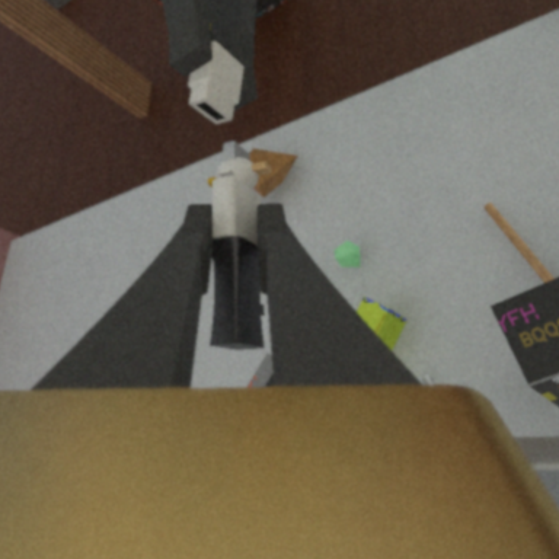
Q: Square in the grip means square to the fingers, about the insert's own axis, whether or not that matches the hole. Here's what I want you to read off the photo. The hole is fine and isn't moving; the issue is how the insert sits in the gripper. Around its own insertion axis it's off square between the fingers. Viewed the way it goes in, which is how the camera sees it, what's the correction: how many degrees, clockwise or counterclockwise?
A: 27 degrees clockwise
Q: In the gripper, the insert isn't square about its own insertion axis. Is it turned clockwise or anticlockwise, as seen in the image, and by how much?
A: anticlockwise, 27°
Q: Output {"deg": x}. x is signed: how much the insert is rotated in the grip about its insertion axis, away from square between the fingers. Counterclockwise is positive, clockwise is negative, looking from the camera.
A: {"deg": 27}
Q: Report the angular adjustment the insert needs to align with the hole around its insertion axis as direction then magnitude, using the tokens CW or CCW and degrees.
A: CCW 10
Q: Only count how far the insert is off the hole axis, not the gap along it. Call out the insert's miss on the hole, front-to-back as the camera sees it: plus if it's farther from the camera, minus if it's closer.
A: -5 mm
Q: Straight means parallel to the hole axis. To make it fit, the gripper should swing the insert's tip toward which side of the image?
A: Right
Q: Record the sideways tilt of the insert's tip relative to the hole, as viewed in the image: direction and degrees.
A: Left, 7°
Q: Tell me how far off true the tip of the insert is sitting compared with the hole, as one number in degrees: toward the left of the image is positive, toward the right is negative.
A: 7°
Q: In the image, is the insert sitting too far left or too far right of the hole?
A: Right
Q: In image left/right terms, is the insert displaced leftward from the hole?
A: No
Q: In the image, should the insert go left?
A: Yes
